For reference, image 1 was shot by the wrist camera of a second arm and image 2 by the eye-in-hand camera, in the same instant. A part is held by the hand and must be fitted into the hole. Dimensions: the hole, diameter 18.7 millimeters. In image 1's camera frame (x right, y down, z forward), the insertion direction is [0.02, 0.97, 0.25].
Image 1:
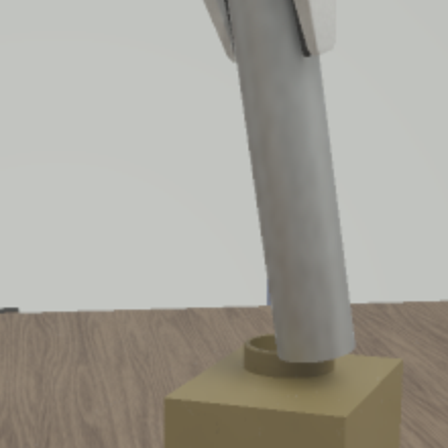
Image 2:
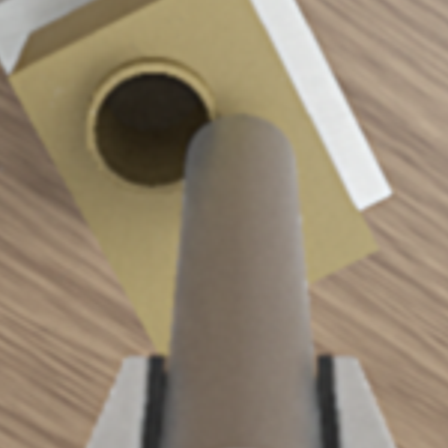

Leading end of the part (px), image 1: (316, 350)
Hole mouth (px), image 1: (289, 342)
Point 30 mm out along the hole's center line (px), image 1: (291, 215)
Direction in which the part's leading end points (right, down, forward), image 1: [0.18, 0.94, 0.28]
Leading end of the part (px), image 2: (240, 165)
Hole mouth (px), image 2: (153, 129)
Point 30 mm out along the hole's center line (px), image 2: (154, 177)
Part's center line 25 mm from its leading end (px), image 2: (240, 233)
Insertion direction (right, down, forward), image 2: [-0.07, -0.16, 0.98]
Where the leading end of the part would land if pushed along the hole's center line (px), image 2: (240, 163)
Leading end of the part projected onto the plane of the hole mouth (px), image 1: (316, 357)

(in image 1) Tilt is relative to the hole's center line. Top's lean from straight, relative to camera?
3.6° toward the camera.

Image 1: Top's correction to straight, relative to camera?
3.6° away from the camera.

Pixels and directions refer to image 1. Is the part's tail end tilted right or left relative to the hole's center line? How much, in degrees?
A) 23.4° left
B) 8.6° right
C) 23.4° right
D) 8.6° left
D

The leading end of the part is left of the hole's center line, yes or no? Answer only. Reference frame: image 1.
No

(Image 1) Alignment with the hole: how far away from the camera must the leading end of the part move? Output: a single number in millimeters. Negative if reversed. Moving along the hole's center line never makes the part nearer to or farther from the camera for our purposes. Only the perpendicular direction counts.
13.4

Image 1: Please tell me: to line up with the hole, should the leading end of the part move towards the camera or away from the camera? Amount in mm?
13.4 mm away

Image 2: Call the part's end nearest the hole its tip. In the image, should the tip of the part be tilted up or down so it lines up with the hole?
down

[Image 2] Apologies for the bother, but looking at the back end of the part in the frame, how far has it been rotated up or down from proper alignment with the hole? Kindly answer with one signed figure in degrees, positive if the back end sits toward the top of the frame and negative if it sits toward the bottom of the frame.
-8.5°
